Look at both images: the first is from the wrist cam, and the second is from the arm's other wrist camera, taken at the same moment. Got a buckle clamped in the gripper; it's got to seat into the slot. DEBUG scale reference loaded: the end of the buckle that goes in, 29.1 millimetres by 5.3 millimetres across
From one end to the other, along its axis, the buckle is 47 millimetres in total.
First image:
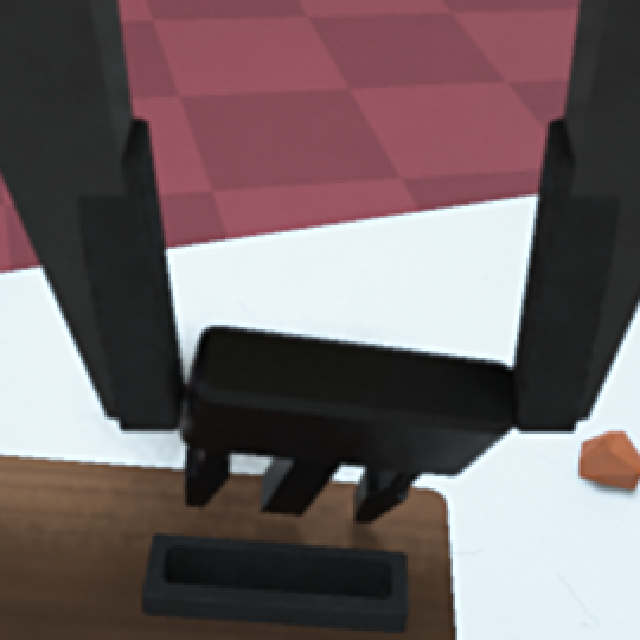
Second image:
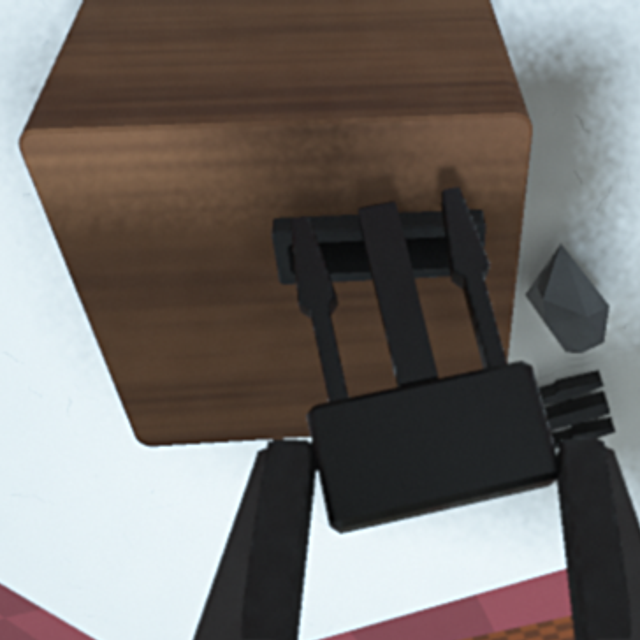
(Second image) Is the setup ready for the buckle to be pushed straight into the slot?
Not yet. Tilt the buckle's rear end 8° left and 27° toward the camera, pivoting on its tip. Turn it 3° clockwise, as seen from its rear end. Shift the buckle 11 mm away from the camera. Then guide it straight in.
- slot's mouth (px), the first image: [278, 571]
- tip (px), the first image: [281, 497]
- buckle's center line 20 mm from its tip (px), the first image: [310, 455]
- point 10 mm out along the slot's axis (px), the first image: [282, 521]
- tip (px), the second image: [376, 211]
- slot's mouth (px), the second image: [381, 255]
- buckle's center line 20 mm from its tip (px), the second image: [405, 331]
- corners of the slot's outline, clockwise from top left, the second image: [286, 243], [473, 235], [471, 267], [290, 275]
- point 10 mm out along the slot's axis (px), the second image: [384, 294]
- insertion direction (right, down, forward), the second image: [-0.10, -0.74, 0.66]
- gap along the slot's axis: 3 mm
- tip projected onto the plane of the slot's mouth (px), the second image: [375, 200]
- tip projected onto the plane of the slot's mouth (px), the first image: [280, 511]

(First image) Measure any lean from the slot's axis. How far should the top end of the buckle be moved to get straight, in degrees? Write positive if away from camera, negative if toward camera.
+27°

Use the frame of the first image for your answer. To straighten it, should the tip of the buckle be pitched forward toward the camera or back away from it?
The tip should be pitched forward toward the camera.
